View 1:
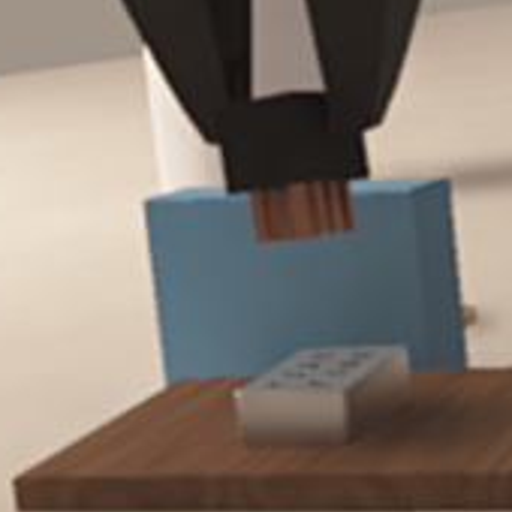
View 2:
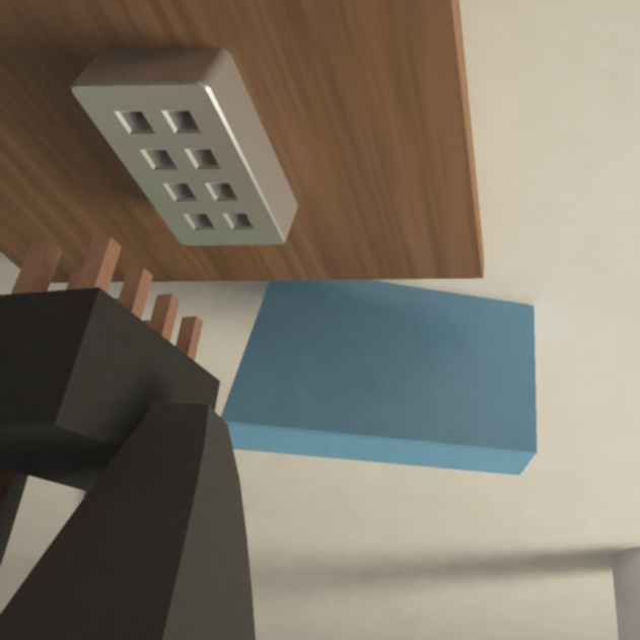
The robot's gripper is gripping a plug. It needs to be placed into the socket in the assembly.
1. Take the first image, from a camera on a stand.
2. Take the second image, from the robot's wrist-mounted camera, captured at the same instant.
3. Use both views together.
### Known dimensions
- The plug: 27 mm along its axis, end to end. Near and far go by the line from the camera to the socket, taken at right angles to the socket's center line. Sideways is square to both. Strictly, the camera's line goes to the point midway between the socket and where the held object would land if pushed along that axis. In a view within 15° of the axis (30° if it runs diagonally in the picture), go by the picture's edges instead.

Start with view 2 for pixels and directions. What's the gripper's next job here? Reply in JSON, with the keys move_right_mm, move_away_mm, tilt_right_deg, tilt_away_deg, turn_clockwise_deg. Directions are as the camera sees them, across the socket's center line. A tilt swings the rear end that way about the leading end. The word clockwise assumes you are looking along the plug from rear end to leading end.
{"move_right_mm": 0.1, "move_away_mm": 0.0, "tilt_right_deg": -10, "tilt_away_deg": -3, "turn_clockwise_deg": -1}
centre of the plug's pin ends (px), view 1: x=308, y=236
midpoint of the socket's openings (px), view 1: x=322, y=368
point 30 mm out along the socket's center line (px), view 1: x=305, y=218
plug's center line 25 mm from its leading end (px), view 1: x=288, y=109
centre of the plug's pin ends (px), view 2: x=128, y=287
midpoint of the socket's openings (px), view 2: x=191, y=176
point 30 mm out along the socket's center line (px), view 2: x=119, y=306
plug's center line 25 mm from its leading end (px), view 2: x=80, y=449
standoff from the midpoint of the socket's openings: 26.4 mm
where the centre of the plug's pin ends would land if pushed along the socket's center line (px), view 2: x=190, y=176
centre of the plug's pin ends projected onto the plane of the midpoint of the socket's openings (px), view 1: x=322, y=368
